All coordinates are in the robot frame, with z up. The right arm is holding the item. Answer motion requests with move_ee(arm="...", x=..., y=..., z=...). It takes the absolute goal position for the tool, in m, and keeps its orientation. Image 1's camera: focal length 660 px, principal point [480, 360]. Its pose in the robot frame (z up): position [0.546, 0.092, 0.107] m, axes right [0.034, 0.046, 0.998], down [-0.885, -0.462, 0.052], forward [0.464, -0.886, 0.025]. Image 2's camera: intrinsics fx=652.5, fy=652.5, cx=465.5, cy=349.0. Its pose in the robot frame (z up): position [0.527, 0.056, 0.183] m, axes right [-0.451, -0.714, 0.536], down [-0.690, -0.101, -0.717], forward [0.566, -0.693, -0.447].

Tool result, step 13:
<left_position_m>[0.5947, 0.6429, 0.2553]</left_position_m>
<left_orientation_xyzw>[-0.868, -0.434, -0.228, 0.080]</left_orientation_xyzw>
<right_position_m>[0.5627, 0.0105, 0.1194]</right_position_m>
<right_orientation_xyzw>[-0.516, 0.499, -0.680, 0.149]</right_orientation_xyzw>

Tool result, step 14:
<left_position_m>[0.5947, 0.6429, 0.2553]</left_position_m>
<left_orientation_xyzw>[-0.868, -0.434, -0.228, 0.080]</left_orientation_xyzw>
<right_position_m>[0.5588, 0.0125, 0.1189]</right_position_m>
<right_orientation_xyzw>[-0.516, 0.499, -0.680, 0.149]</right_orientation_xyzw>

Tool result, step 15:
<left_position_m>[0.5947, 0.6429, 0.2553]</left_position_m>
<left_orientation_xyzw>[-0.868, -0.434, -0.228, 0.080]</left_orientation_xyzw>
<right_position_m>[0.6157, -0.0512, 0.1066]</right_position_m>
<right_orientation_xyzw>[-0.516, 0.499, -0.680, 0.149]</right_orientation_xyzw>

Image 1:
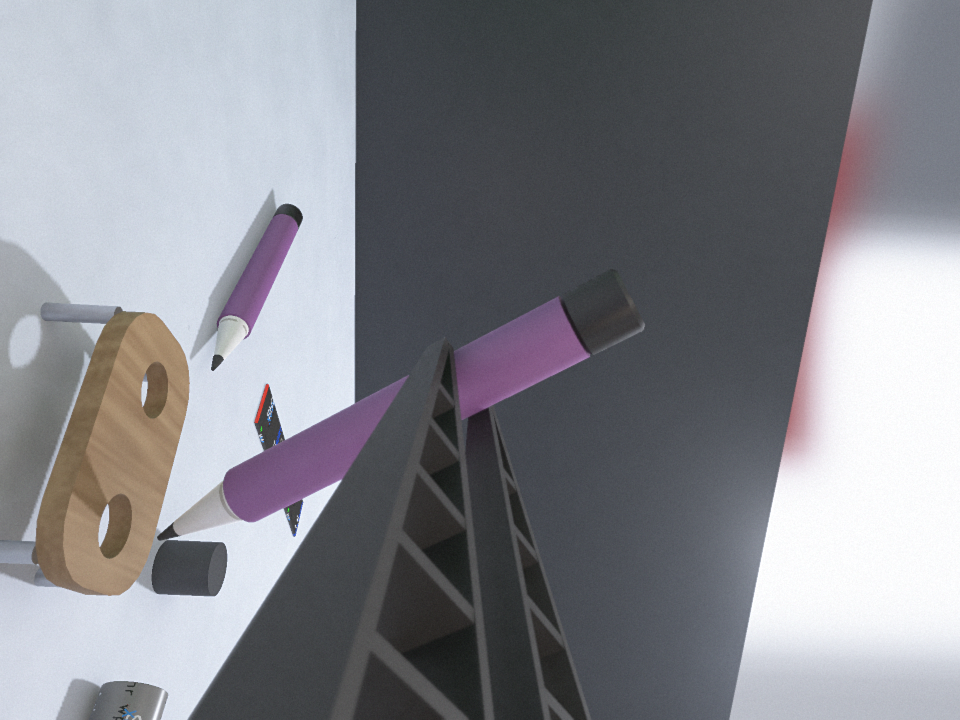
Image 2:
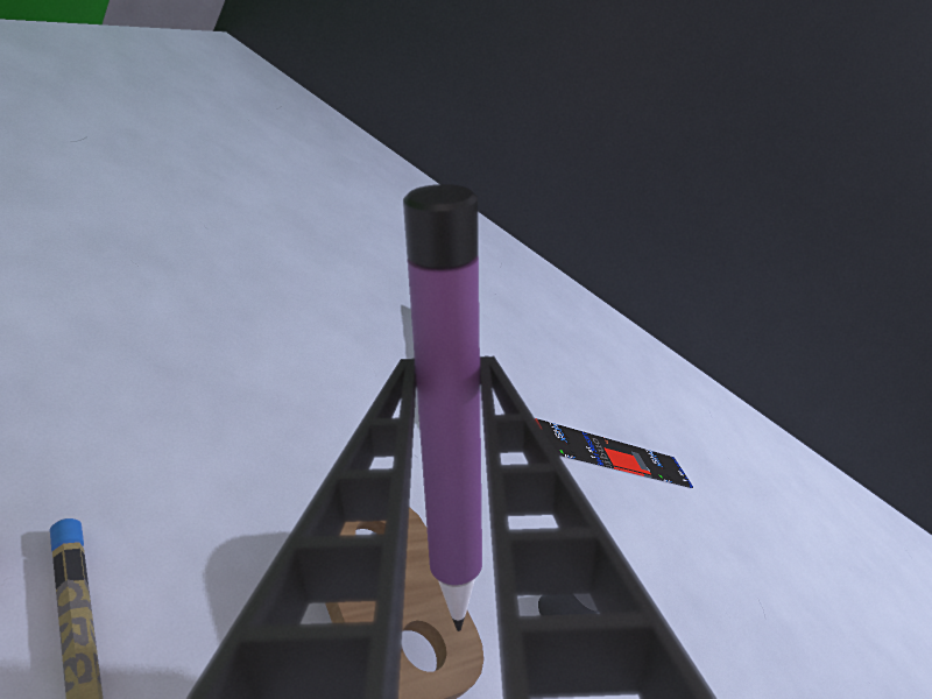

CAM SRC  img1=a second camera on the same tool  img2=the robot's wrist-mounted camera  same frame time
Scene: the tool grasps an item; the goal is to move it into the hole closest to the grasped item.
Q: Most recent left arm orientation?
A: [-0.868, -0.434, -0.228, 0.080]
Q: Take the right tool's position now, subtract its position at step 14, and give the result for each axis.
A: [0.0569, -0.0637, -0.0123]
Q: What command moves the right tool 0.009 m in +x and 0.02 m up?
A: move_ee(arm="right", x=0.6247, y=-0.0512, z=0.1266)
